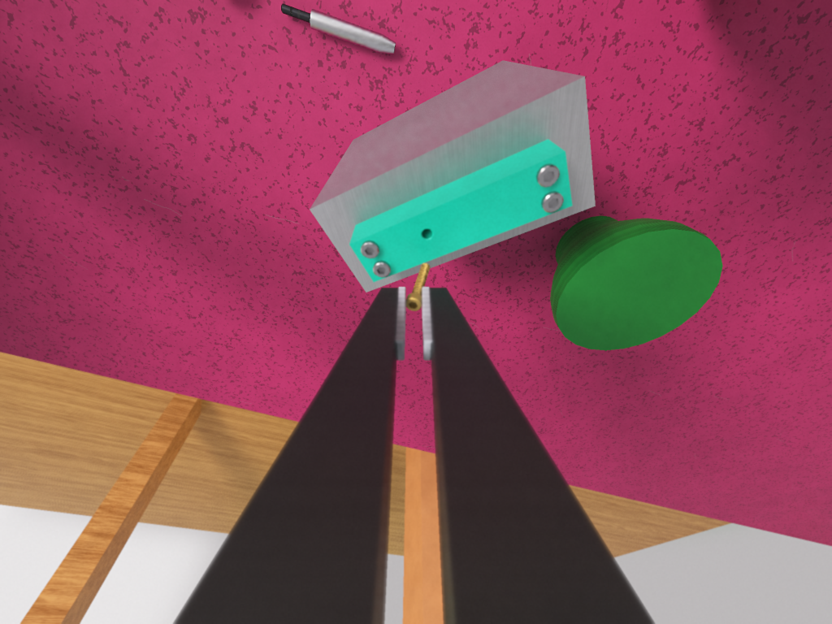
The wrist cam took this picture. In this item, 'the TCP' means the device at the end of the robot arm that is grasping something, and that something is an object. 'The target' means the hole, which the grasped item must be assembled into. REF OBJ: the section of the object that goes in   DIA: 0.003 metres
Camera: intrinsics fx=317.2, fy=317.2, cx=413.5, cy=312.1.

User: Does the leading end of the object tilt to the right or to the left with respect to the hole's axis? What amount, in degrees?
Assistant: 12 degrees right
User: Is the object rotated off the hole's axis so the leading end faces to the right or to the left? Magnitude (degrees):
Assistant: 12 degrees right
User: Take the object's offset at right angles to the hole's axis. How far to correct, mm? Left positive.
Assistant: -1.1 mm
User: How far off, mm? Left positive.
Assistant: 1.1 mm
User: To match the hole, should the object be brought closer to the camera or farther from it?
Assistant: Closer
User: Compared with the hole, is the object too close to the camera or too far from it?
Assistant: Too far
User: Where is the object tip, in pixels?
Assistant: (425, 266)
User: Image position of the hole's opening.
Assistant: (427, 234)
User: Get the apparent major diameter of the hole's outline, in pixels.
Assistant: 11
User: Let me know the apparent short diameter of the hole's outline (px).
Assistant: 10
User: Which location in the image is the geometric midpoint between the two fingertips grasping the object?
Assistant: (413, 295)
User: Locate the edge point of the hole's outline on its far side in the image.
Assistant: (427, 239)
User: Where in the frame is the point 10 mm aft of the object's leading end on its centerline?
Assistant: (419, 284)
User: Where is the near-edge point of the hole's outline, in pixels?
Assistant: (426, 229)
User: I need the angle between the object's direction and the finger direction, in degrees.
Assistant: 12
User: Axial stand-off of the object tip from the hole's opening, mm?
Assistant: 5.1 mm
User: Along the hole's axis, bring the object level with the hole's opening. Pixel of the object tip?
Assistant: (425, 258)
